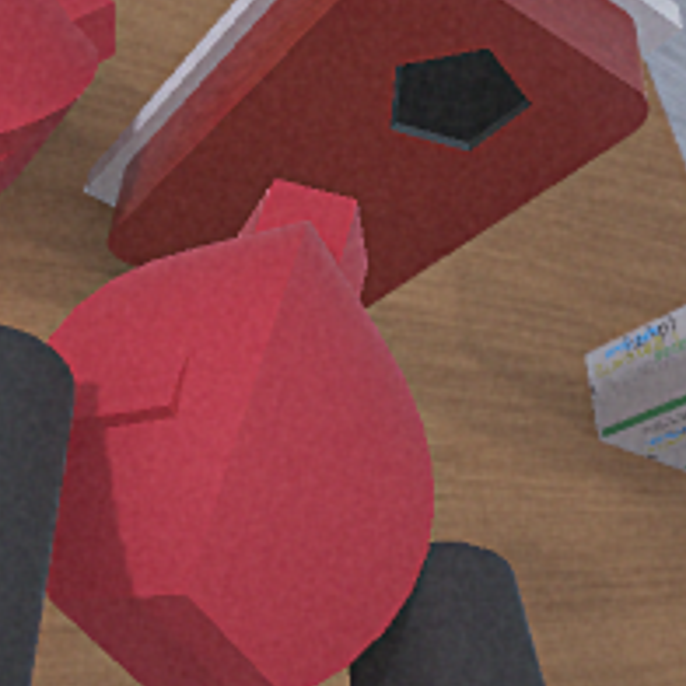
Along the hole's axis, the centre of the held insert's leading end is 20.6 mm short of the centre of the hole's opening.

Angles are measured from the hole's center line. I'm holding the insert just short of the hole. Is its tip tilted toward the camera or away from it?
Away from the camera.

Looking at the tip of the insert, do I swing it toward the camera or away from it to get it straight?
Toward

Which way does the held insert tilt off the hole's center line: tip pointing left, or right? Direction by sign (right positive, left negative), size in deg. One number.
8

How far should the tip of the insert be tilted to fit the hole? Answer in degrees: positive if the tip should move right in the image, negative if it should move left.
-8°

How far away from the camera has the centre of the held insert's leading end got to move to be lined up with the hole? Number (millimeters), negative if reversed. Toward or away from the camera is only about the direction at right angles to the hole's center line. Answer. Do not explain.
-0.7

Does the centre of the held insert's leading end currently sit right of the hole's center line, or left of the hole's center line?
left

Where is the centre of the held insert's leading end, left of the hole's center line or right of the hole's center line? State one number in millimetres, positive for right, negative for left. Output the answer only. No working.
-16.8

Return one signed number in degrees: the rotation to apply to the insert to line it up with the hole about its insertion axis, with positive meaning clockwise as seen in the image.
-25

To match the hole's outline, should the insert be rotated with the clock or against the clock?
against
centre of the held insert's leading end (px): [308, 228]
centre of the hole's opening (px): [454, 101]
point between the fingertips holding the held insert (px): [222, 497]
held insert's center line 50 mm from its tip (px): [178, 625]
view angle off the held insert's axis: 44°
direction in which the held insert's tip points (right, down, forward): [0.26, -0.68, 0.68]
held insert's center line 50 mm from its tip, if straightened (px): [263, 674]
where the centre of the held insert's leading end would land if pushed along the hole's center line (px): [320, 102]
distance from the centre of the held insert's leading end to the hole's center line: 16.8 mm
